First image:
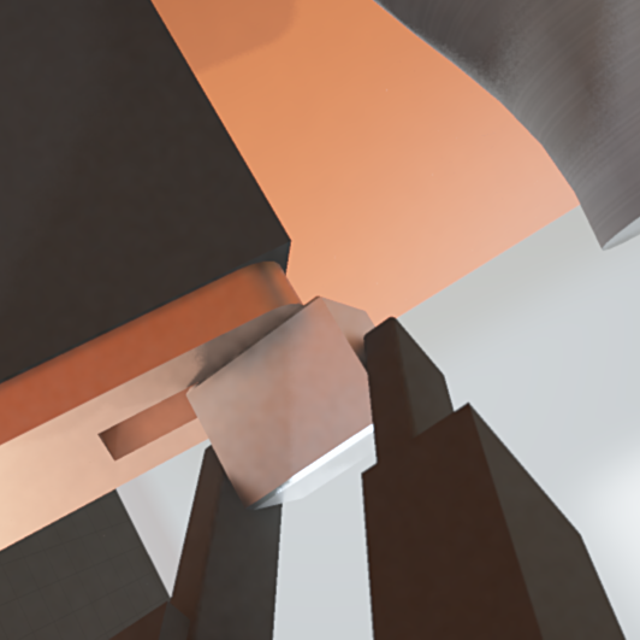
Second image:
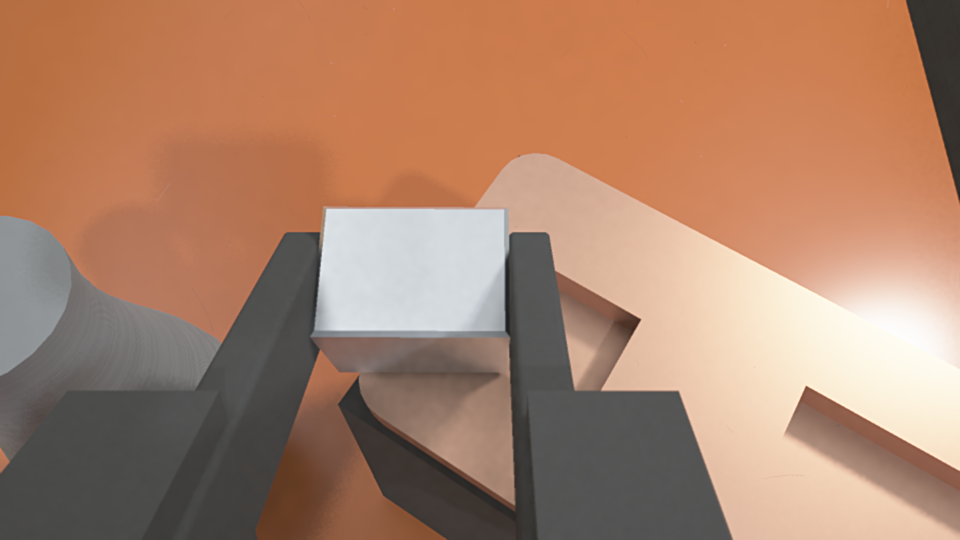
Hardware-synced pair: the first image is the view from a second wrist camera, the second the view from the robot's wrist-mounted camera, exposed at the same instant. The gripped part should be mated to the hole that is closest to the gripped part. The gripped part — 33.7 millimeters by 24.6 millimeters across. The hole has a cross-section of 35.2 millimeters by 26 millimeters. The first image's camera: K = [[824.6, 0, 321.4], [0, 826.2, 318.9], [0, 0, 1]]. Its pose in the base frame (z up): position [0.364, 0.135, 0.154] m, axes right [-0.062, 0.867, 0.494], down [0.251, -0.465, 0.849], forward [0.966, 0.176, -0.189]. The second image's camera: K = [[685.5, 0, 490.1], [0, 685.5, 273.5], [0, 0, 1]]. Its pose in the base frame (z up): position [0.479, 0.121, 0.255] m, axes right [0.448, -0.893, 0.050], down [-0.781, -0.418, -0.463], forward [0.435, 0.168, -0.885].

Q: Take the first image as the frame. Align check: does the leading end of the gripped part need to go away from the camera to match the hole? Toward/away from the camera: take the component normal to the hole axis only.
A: Yes
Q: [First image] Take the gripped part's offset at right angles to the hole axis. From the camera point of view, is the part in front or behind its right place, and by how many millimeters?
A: In front, 8 mm
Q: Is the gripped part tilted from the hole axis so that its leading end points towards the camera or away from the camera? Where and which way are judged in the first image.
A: Away
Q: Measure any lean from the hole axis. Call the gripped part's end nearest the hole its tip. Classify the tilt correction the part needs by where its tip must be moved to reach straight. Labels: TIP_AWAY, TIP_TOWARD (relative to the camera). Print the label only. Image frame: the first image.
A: TIP_TOWARD
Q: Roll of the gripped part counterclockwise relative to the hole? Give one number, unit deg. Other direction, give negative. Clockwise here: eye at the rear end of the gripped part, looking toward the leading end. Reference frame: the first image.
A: 32
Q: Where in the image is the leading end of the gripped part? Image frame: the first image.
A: (277, 347)
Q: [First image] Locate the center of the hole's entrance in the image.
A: (184, 408)
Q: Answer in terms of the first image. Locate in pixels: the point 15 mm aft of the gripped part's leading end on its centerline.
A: (313, 410)
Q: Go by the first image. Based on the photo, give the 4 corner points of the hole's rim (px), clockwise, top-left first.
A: (97, 434), (260, 350), (256, 387), (114, 461)
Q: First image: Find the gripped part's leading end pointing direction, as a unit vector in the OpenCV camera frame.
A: [-0.49, -0.82, 0.30]
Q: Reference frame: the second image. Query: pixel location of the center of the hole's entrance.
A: (538, 326)
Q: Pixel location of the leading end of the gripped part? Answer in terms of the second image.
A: (424, 316)
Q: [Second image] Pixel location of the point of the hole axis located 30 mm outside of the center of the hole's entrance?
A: (551, 267)
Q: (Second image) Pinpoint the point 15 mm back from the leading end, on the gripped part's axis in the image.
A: (418, 291)
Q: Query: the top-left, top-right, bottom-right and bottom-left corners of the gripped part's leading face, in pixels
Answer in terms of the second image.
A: (352, 265), (500, 266), (501, 369), (344, 369)
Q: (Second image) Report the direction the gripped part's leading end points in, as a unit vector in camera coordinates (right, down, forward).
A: [-0.01, 0.37, 0.93]
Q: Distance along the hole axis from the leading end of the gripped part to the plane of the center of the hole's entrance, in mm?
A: 1 mm
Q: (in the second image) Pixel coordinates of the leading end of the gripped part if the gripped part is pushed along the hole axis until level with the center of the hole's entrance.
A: (425, 317)
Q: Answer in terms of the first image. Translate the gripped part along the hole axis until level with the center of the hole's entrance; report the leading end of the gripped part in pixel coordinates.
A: (276, 345)
